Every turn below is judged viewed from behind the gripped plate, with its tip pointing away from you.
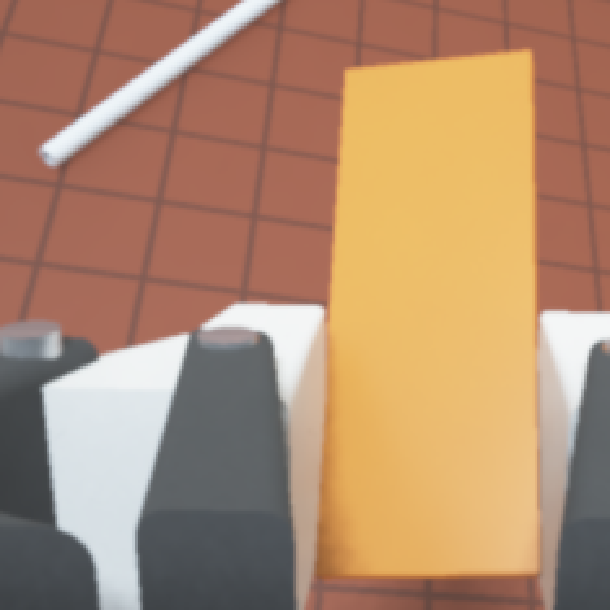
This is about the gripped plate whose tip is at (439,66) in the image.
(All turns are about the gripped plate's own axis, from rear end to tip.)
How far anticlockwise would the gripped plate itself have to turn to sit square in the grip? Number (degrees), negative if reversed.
-12.9
